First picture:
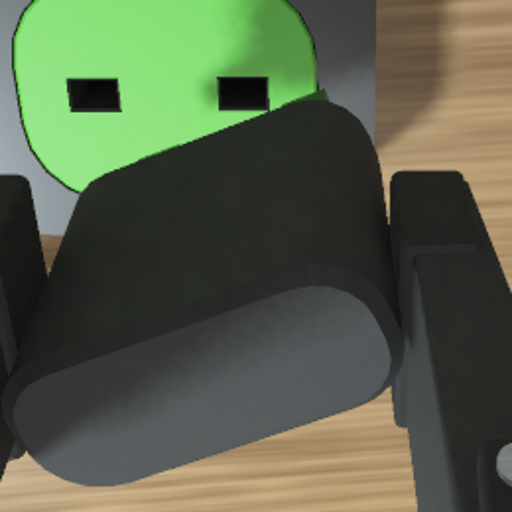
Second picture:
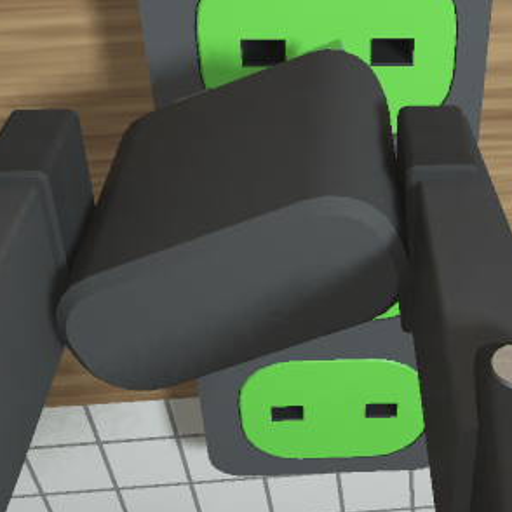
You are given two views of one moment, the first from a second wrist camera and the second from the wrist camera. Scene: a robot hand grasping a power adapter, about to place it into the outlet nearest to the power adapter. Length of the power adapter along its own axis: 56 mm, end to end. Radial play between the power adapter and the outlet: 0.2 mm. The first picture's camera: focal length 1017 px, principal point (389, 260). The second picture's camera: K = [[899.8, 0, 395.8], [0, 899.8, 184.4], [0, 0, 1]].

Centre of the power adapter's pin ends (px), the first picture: (236, 134)
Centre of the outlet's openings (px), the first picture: (169, 94)
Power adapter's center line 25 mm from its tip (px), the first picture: (224, 225)
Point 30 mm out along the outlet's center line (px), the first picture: (140, 174)
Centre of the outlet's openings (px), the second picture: (328, 52)
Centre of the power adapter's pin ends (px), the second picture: (261, 79)
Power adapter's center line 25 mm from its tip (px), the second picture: (251, 159)
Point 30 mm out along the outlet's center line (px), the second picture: (328, 152)
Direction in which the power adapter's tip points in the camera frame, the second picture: [-0.07, -0.54, 0.84]
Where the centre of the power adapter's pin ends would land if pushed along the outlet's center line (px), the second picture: (265, 43)
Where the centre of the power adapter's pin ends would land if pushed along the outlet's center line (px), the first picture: (241, 105)

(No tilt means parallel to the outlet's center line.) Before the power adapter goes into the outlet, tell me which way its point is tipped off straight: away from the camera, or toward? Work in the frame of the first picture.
Toward

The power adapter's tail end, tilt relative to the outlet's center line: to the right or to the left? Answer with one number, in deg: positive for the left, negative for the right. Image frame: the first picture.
-1.1

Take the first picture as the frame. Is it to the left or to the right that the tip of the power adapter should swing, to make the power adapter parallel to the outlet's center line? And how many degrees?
1.1° right

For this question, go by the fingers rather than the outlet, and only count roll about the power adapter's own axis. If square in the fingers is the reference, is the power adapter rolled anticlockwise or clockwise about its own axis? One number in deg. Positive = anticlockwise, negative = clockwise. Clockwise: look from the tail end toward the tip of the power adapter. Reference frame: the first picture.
21.8

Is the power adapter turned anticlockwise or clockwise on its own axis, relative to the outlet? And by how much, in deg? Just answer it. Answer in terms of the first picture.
21.8° anticlockwise

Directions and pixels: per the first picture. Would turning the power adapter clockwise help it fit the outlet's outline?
Yes.

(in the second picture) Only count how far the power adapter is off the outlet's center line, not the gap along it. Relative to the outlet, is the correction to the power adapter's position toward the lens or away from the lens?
Away from the lens

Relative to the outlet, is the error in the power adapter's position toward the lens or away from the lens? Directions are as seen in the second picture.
Toward the lens
